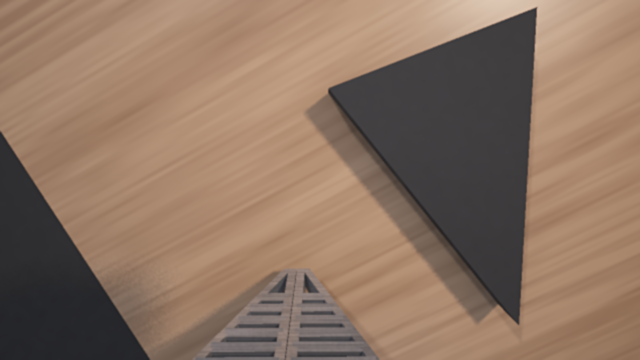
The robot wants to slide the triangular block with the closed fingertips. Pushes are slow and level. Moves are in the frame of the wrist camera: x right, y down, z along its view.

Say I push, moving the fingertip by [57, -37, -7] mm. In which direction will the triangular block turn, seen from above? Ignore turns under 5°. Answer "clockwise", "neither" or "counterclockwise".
counterclockwise
